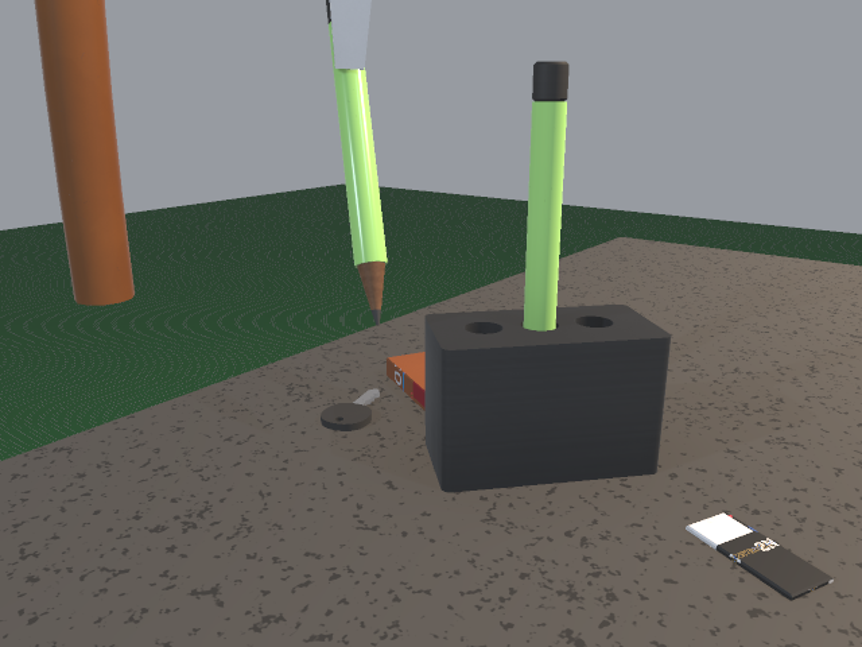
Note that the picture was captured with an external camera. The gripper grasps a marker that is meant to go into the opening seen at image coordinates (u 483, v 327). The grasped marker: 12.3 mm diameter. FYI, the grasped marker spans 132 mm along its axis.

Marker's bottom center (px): x=377, y=325
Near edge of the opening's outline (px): x=484, y=333
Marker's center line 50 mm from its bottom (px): x=363, y=194
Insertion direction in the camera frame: [0.00, 0.95, 0.30]
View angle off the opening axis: 72.0 degrees
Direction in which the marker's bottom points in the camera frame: [0.12, 0.98, -0.13]
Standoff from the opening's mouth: 4.0 mm
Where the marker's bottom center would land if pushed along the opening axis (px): x=378, y=335
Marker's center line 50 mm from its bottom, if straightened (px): x=374, y=188
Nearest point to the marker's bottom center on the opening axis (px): x=483, y=317

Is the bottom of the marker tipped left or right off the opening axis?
Right

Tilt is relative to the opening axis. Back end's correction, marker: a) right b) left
a

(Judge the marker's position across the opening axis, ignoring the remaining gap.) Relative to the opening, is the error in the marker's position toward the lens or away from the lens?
Toward the lens

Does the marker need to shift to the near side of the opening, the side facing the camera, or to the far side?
far

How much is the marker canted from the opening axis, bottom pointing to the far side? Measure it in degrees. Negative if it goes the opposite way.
-25.3
